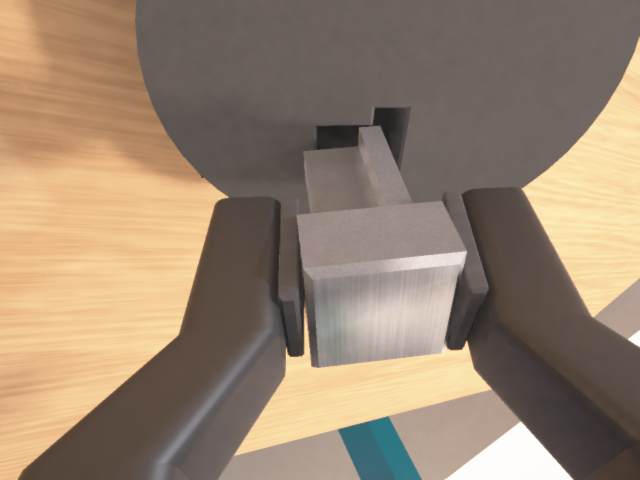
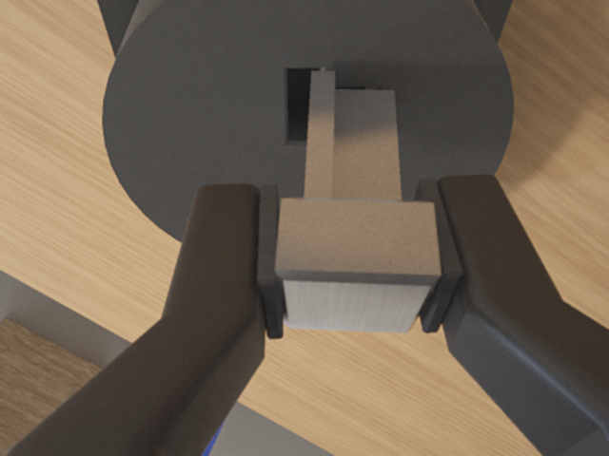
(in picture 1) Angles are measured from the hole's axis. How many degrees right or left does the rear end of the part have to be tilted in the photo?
6° left.

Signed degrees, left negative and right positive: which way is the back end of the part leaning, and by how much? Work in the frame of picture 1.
+6°

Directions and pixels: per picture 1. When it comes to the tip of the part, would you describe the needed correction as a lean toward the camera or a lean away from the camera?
Toward

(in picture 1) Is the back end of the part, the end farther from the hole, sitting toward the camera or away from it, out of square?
Toward the camera

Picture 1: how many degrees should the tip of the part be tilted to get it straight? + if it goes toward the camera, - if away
+9°

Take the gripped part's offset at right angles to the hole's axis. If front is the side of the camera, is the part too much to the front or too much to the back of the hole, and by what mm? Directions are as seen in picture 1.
Too much to the back, 2.0 mm.

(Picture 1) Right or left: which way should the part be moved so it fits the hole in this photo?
right

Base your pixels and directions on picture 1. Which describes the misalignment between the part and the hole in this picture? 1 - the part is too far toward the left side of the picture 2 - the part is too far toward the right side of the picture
1

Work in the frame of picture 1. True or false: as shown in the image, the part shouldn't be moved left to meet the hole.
True

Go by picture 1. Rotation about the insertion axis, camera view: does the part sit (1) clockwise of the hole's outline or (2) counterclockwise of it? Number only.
2

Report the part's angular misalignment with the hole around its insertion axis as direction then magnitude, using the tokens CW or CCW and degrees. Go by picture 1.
CCW 2

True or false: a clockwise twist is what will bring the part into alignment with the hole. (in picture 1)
True
